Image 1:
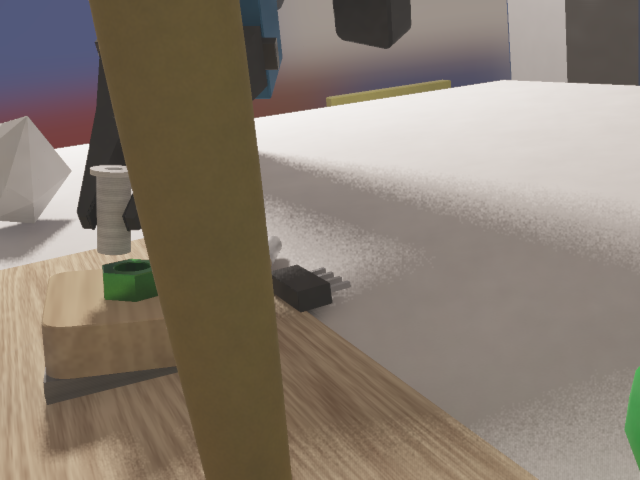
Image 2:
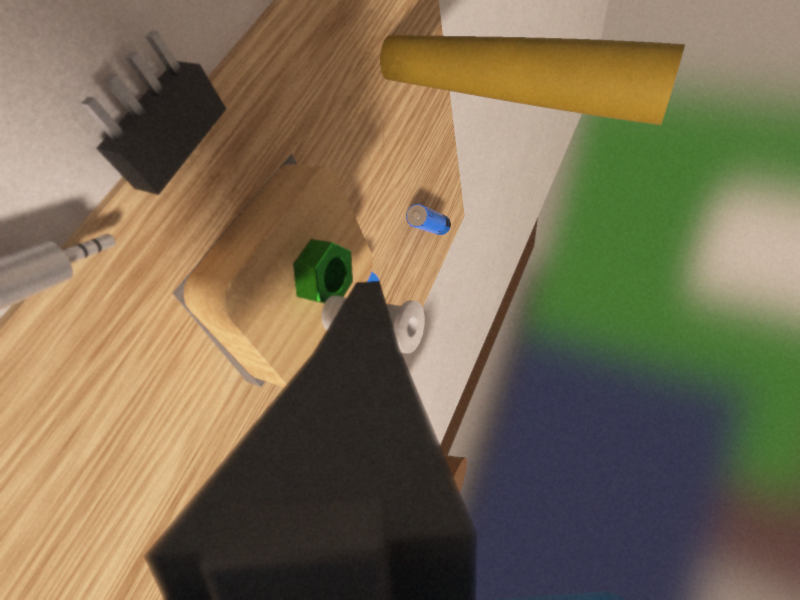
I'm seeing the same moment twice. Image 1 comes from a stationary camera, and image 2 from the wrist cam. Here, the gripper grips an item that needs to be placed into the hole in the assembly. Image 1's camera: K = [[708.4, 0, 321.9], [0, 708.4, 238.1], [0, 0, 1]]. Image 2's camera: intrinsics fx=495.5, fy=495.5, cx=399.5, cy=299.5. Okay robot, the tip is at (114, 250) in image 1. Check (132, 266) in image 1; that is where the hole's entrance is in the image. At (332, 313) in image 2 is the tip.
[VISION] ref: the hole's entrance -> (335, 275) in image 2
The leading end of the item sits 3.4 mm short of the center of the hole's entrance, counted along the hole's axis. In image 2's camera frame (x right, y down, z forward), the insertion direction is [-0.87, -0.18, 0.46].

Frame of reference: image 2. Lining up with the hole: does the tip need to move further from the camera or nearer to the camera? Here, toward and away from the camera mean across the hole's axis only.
Further

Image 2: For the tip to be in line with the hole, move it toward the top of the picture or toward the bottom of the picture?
Up

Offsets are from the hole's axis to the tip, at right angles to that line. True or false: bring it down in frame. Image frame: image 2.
False

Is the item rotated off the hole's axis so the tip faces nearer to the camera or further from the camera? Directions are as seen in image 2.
Further

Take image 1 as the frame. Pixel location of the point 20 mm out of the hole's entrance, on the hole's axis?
(129, 213)

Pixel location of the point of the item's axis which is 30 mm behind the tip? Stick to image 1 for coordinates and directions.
(113, 173)

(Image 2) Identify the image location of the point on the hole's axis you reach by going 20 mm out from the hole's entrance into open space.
(383, 284)

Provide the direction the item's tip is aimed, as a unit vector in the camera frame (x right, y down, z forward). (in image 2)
[-0.86, -0.12, 0.49]

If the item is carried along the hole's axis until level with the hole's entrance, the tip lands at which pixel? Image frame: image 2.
(325, 311)

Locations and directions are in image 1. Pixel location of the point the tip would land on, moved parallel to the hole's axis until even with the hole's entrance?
(114, 259)

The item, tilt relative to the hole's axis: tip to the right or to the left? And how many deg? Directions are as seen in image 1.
Left, 3°

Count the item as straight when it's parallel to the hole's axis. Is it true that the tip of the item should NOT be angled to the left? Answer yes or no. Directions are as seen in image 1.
yes
